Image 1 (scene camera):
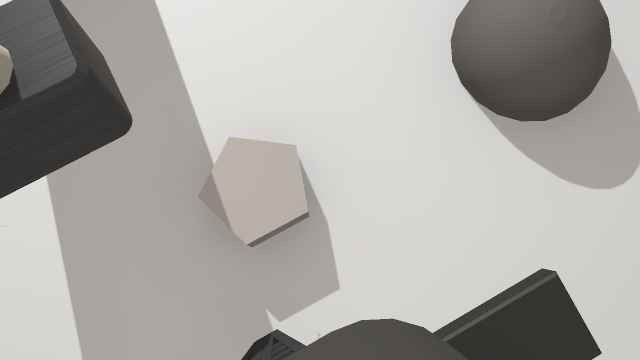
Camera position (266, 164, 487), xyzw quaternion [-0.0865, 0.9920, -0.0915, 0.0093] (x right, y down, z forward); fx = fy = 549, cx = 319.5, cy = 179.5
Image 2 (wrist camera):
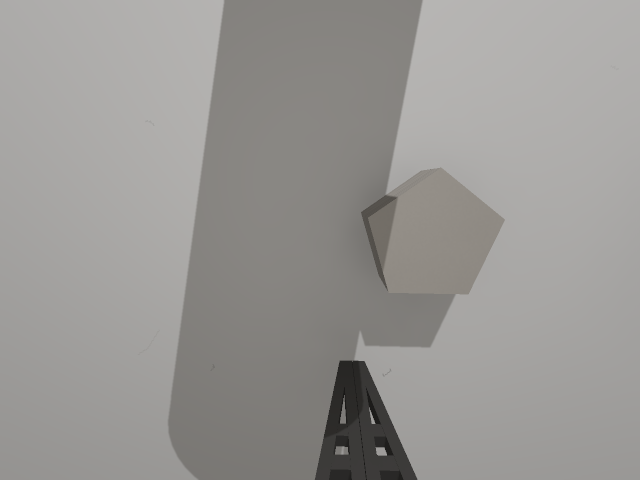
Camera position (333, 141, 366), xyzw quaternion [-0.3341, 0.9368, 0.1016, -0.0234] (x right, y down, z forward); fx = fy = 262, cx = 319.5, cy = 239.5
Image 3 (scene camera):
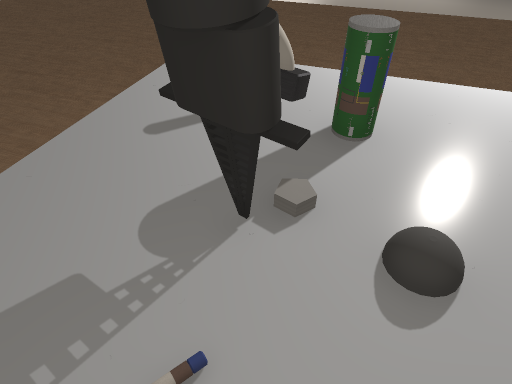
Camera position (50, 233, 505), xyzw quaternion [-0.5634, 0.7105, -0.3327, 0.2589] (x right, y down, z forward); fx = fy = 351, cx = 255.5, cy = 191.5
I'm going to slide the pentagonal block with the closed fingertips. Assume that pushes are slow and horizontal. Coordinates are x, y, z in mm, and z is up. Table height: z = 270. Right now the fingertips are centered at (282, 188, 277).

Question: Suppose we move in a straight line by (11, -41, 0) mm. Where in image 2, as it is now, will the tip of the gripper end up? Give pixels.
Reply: (403, 270)

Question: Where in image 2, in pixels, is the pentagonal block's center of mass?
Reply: (424, 235)

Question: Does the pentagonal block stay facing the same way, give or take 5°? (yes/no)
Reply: yes

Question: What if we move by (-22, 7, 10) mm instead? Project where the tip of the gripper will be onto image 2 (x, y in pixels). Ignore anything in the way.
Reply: (388, 430)

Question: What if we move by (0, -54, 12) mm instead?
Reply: (472, 271)
